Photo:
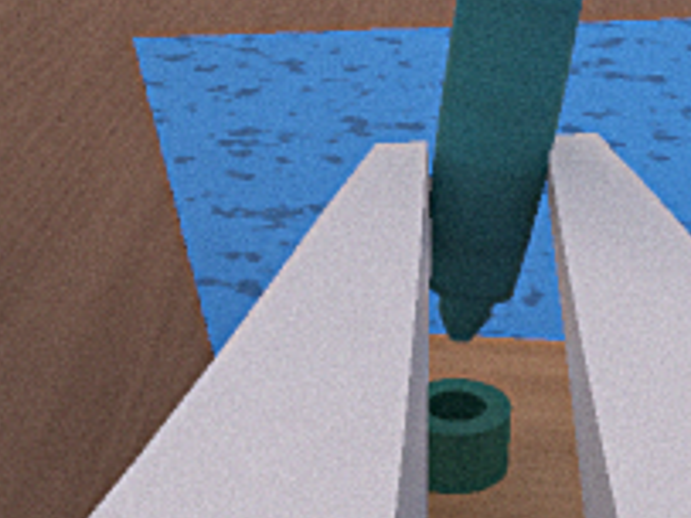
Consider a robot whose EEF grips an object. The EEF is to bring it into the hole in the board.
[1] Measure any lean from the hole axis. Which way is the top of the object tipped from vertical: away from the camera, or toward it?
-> away
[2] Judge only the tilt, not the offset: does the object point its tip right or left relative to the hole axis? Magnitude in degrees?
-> left, 7°
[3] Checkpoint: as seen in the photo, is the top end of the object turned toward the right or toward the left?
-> right
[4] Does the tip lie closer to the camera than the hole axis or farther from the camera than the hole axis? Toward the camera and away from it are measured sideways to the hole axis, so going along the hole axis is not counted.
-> closer
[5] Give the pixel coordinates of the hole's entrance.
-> (456,405)
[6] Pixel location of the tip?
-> (459,337)
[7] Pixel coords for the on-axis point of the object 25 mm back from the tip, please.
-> (509,59)
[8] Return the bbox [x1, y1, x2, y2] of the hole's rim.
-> [426, 390, 486, 421]
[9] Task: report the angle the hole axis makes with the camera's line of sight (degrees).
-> 60°
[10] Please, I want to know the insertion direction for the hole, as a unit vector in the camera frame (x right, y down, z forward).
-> [-0.07, 0.94, 0.33]
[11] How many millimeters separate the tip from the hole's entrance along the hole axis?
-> 7.6 mm
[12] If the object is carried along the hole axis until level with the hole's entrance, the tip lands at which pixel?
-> (456,415)
